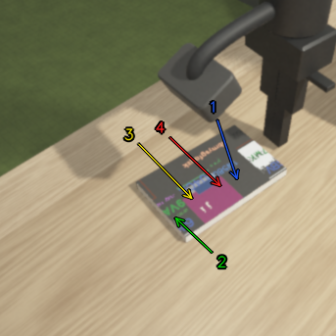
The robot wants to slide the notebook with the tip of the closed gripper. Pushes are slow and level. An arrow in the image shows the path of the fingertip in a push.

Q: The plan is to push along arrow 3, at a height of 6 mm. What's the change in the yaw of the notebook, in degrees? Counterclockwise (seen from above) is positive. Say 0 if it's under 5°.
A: 34
